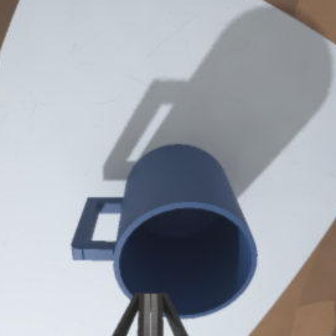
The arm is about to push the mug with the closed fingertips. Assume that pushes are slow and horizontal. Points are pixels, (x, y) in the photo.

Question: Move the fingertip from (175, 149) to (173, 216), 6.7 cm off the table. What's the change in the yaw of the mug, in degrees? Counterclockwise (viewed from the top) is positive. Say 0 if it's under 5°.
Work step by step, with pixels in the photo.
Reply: In the photo, it goes mostly down.
The center of mass is at (172, 219). Projected to the push's height, it's at (173, 235).
The push's line passes through the center of mass.
Pushing down, through the center of mass, slides it with almost no turn.
Answer: 0
